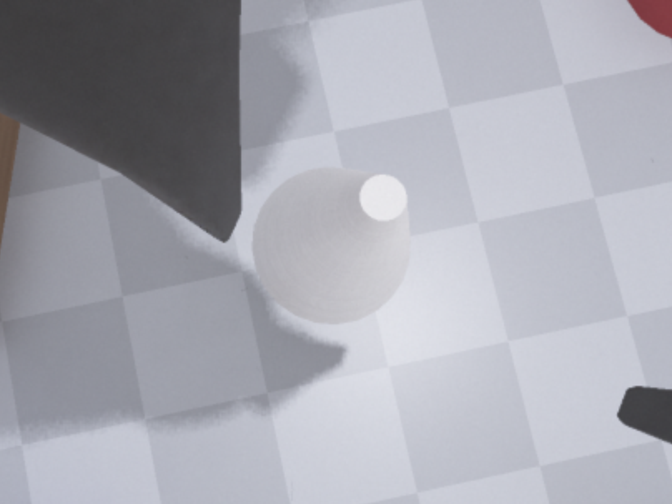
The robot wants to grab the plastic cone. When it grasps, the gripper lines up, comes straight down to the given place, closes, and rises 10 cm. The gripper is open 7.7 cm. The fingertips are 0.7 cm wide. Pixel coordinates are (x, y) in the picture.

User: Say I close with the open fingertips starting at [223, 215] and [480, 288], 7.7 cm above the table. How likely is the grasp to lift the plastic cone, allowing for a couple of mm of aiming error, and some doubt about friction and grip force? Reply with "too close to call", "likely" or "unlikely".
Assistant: unlikely
